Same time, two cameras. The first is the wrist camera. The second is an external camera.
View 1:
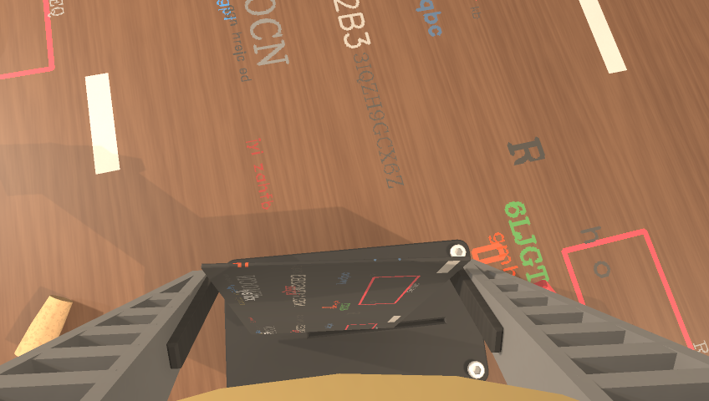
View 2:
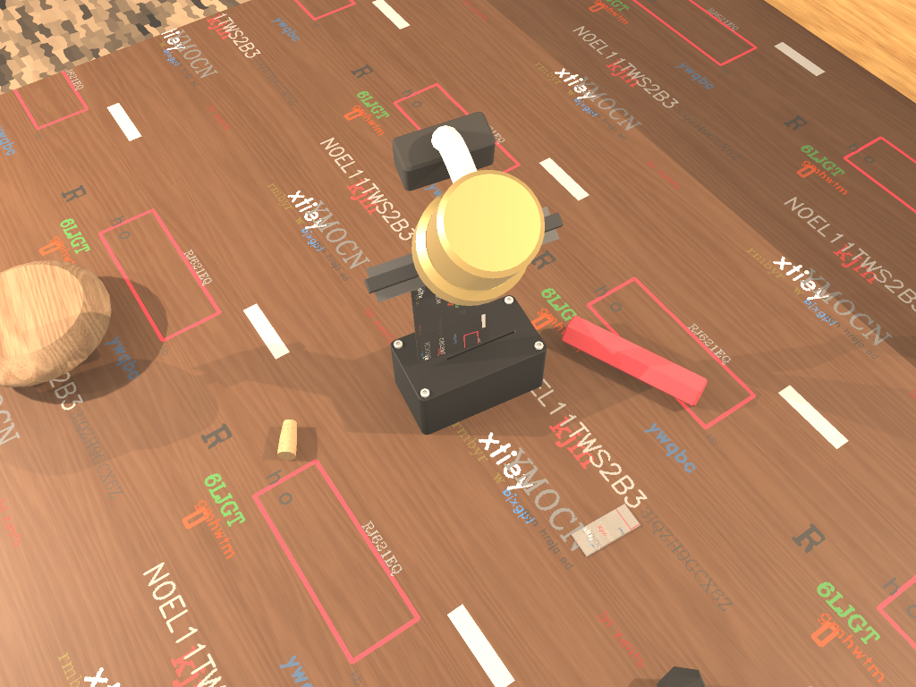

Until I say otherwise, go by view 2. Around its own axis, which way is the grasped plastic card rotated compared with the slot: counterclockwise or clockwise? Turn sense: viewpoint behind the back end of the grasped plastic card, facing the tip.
clockwise
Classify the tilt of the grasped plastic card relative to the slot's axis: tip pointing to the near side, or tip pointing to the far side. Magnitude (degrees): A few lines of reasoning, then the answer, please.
If it were straight, the grasped plastic card would be seen about 35° from end-on
It's seen about 47° from end-on
Its back end leans 47 - 35 = 12° to the far side, so its tip points to the near side
=> near side, 12°
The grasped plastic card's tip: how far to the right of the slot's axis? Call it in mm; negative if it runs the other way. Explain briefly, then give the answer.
Tip at [453, 350], slot at [481, 344]
Gap along the axis ≈ 4.3 mm
Pushed straight in, it lands at [453, 354]
Its miss has a component of 27.3 px left
Scale that way ≈ 1.4 px/mm
Offset = 27.3 / 1.4 = 19.5 mm
=> -19.5
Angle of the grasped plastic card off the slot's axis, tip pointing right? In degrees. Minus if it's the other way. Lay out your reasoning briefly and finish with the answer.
Tip at [453, 350]
30 mm back along its center line: [451, 319]
If it were straight, that would be at [453, 325]
The difference has a component of 1.6 px left
At about 1.46 px/mm, that's 1.6 / 1.46 = 1.1 mm
Its back end leans asin(1.1 / 30) = 2° that way, so its tip points right
=> 2
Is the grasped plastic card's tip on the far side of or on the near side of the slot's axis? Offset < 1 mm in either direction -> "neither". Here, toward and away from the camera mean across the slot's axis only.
near side
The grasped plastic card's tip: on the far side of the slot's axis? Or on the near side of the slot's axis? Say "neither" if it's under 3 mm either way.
near side
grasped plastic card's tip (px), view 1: [323, 329]
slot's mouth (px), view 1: [377, 327]
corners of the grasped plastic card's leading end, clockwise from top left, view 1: [255, 332], [389, 325], [390, 328], [255, 334]
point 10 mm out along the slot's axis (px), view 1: [380, 328]
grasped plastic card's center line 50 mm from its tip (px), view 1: [331, 301]
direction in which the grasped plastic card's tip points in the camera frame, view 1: [-0.10, 0.43, 0.90]
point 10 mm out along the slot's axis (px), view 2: [481, 336]
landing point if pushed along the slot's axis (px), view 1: [323, 329]
